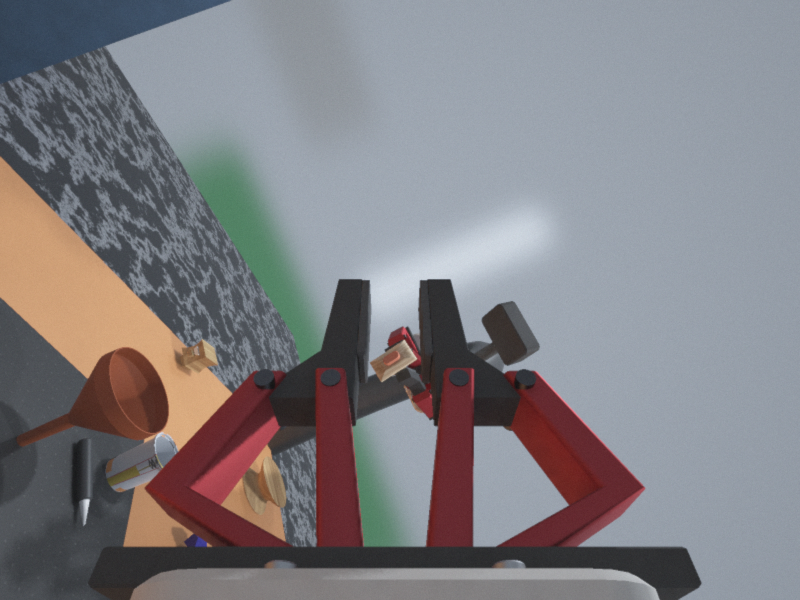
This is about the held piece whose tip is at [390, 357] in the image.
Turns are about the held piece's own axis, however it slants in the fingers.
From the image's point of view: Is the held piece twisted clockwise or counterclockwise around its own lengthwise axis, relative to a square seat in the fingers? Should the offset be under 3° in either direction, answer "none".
counterclockwise
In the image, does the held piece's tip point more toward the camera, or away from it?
toward
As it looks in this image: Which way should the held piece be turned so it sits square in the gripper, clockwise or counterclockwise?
clockwise
